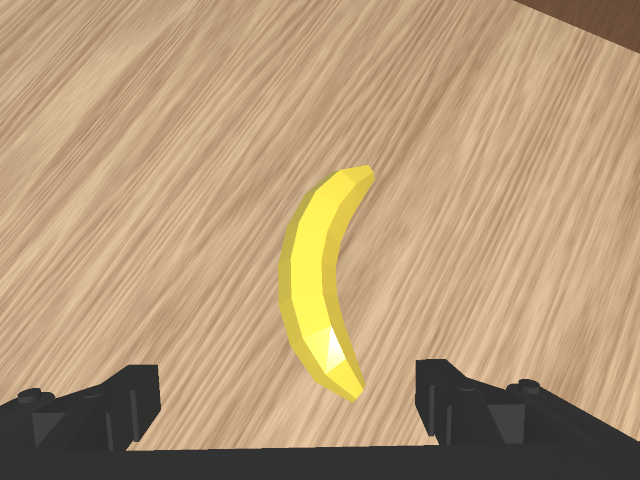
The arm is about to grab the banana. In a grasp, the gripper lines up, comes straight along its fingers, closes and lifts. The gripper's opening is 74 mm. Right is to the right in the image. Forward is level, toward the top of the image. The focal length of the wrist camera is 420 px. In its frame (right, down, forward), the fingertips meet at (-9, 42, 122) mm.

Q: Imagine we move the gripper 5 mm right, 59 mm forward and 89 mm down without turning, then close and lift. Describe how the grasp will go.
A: It's held firmly, and lifts cleanly.

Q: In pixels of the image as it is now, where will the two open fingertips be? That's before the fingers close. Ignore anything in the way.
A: (243, 264) and (381, 261)

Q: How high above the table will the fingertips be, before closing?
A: 9 mm

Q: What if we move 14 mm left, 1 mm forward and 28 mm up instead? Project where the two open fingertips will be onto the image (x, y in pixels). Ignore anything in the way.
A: (53, 389) and (381, 383)

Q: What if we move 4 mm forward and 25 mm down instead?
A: (187, 372) and (399, 368)
